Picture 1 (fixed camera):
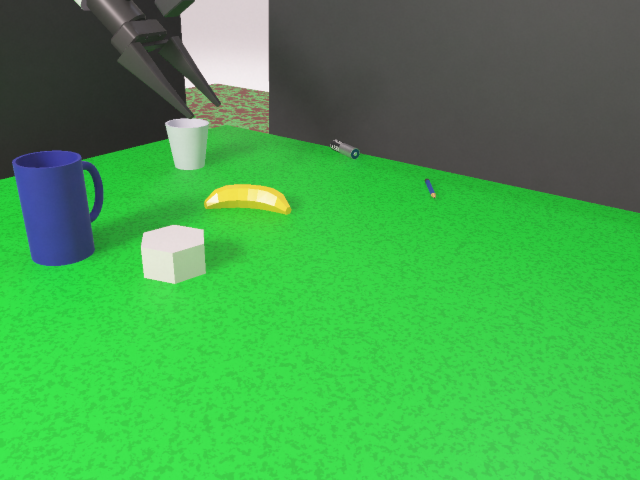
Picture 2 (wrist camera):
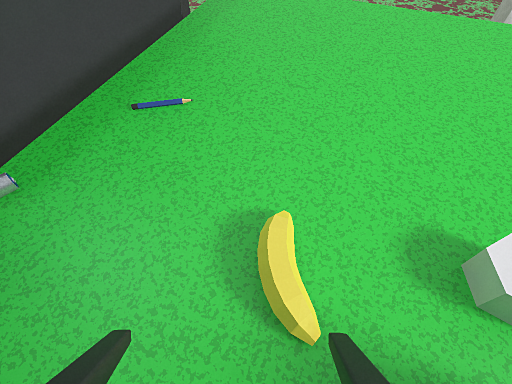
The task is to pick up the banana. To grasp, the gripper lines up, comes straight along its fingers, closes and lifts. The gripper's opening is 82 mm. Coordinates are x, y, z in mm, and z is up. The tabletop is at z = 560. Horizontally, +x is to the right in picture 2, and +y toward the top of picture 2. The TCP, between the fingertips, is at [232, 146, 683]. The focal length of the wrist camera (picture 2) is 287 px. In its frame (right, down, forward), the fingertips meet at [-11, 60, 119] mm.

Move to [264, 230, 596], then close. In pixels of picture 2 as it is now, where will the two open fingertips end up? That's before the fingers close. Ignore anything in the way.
[231, 245] and [329, 246]

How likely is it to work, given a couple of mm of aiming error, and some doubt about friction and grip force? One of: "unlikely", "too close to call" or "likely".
unlikely

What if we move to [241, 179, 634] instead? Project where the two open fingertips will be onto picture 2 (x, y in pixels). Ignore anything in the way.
[184, 291] and [316, 293]

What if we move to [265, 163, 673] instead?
[215, 300] and [385, 303]

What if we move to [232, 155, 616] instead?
[171, 341] and [303, 343]

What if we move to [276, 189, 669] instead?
[240, 253] and [390, 255]

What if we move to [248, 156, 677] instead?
[175, 313] and [355, 315]

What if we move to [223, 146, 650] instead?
[133, 348] and [295, 351]
